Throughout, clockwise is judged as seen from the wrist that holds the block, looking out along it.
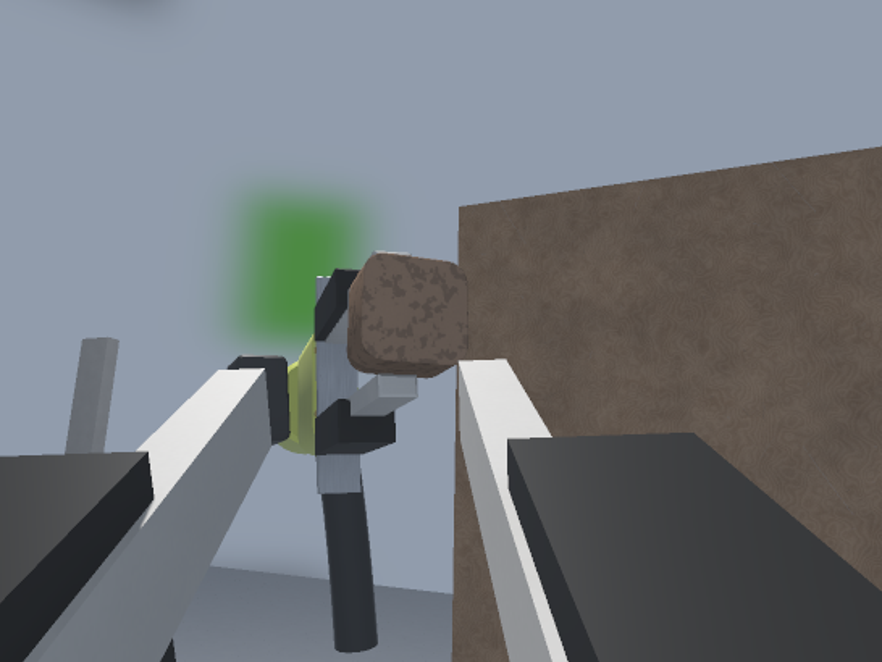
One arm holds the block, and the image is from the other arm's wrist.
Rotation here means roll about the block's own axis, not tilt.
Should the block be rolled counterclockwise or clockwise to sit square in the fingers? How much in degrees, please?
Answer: clockwise, 4°

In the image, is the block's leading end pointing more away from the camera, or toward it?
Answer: toward
